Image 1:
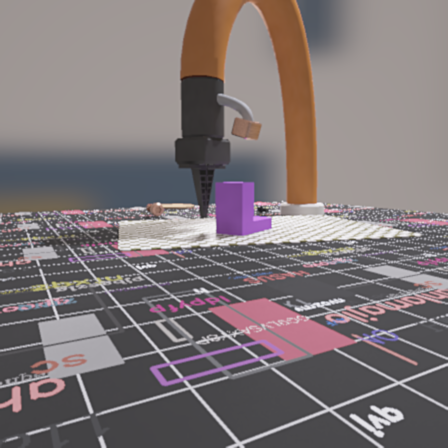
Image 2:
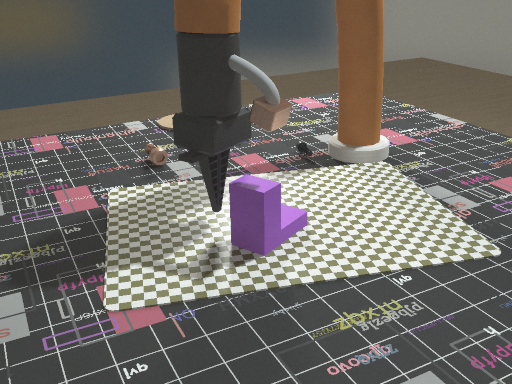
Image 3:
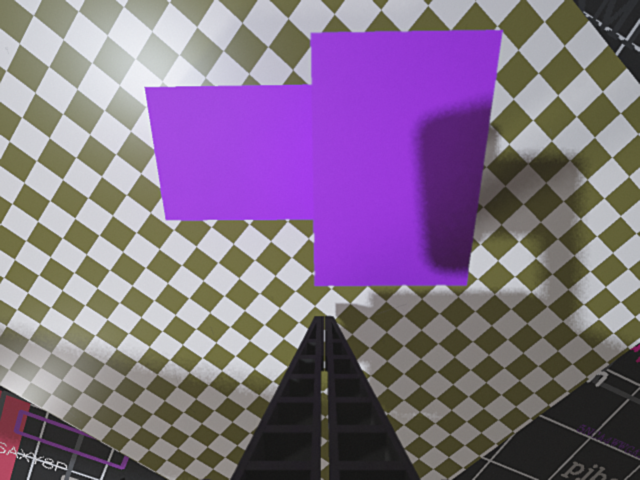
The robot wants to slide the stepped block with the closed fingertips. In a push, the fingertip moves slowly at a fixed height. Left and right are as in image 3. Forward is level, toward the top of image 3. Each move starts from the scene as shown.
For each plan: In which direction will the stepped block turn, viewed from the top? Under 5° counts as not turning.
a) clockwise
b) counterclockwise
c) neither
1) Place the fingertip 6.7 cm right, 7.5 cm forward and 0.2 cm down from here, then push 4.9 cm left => b
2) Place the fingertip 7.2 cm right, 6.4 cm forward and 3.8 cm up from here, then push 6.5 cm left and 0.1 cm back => c
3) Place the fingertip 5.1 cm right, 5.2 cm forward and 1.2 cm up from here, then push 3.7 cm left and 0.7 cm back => a
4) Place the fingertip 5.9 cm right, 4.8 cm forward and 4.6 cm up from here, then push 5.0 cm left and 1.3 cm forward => c
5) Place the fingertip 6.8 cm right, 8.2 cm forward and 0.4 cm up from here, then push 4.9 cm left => b
